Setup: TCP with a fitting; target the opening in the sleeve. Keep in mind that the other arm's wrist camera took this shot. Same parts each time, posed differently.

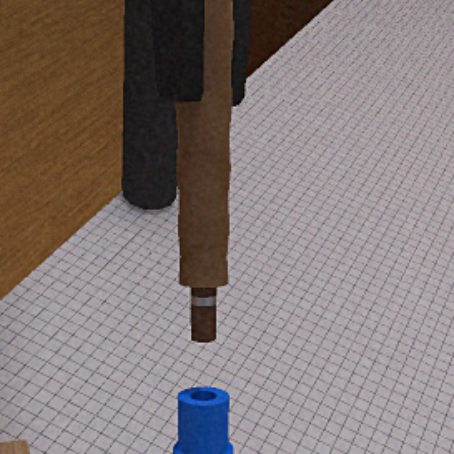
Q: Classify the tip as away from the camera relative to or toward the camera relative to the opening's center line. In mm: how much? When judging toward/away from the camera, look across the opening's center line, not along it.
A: 0.0 mm
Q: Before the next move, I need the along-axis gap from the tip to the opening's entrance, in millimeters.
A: 15.1 mm

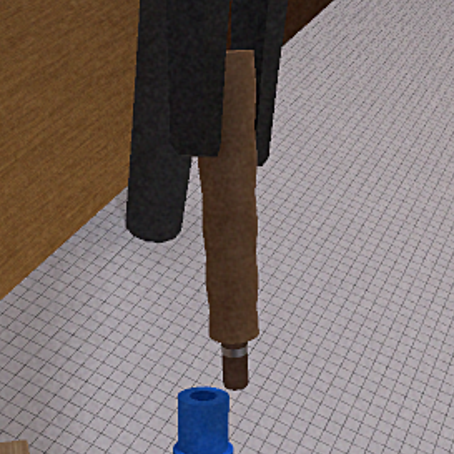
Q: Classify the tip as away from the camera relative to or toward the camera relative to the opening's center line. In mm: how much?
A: toward, 5.1 mm
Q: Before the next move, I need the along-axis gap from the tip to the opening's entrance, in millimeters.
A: 5.0 mm

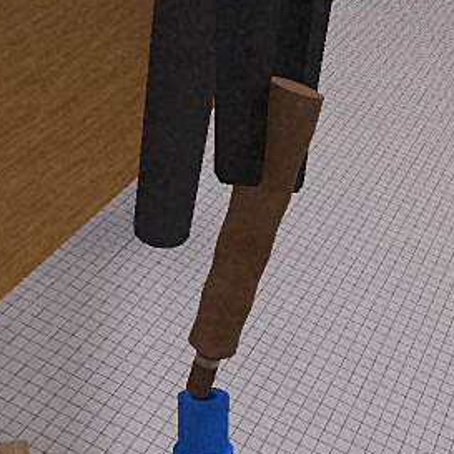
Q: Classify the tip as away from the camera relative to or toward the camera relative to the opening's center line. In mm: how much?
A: toward, 3.4 mm
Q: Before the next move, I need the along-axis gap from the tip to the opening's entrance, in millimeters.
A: 2.8 mm
